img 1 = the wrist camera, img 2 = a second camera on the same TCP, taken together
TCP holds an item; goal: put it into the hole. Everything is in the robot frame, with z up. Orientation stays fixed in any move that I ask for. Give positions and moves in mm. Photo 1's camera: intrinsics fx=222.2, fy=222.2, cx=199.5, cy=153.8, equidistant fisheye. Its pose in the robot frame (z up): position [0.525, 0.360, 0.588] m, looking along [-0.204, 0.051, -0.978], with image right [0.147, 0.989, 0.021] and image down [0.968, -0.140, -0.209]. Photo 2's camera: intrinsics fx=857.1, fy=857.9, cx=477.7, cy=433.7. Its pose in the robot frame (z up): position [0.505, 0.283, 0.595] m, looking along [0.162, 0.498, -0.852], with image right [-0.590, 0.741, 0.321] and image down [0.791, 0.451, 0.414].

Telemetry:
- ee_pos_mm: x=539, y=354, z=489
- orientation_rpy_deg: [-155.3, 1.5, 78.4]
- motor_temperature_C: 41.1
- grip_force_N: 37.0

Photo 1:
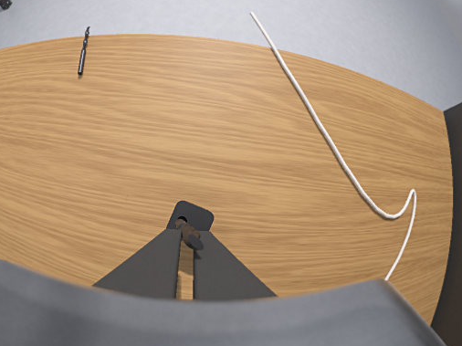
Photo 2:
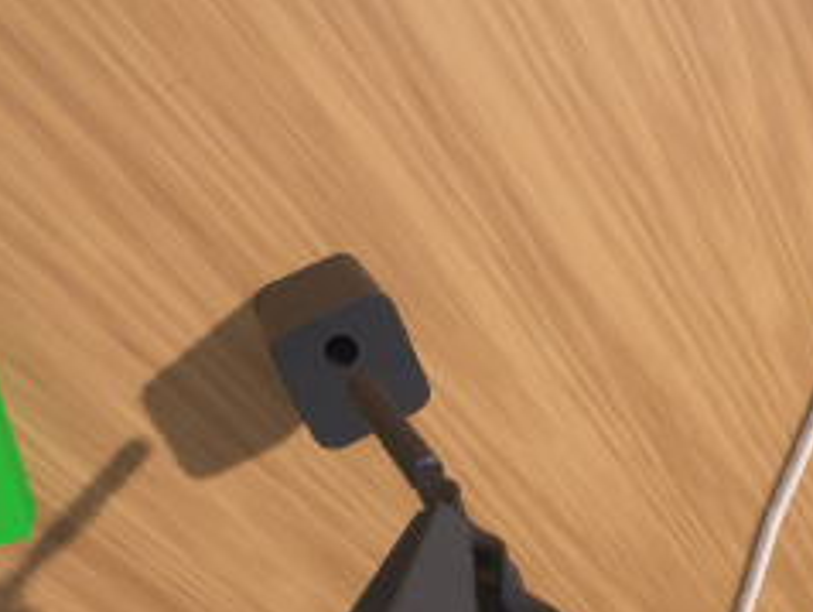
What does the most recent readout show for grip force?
37.0 N
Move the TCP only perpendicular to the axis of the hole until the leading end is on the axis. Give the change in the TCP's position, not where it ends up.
x=0, y=0, z=0
